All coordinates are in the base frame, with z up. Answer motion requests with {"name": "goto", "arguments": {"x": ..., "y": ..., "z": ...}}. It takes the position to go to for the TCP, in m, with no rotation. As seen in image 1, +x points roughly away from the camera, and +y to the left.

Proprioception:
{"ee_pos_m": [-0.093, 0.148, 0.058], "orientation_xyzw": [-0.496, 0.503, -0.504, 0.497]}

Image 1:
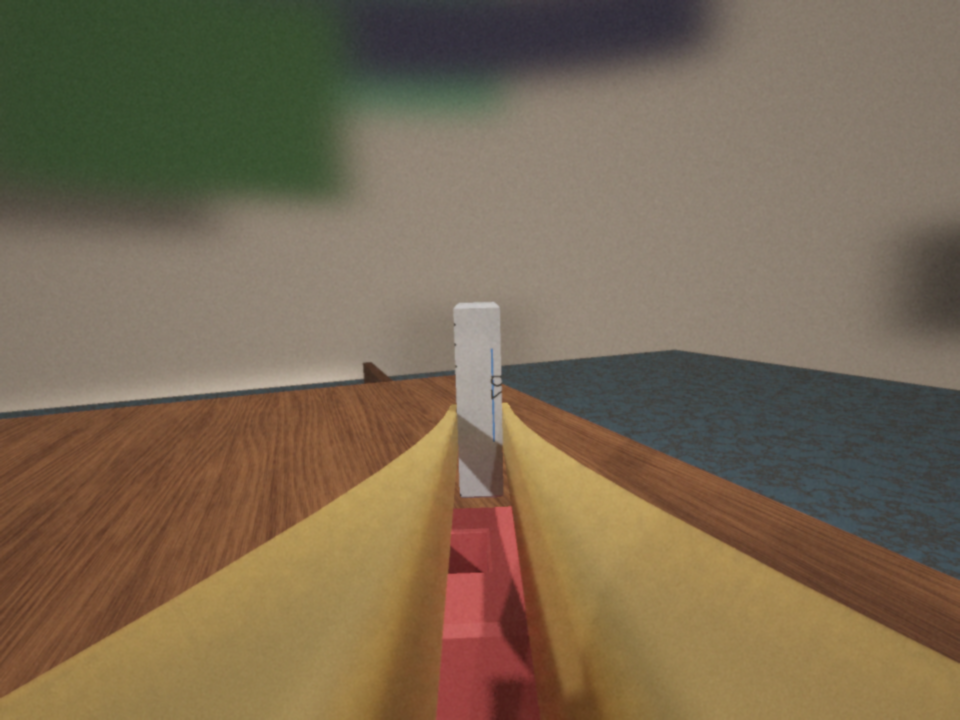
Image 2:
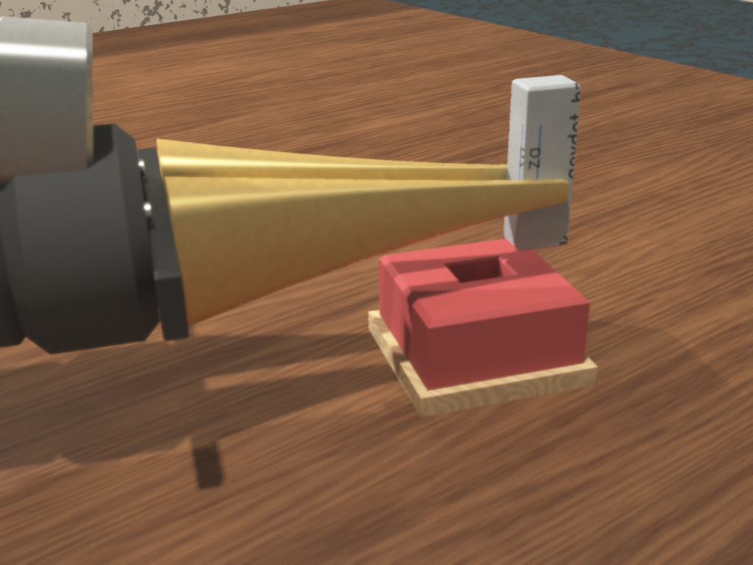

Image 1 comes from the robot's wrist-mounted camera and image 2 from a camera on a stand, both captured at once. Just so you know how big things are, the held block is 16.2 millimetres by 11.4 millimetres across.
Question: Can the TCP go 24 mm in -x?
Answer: {"name": "goto", "arguments": {"x": -0.117, "y": 0.148, "z": 0.058}}
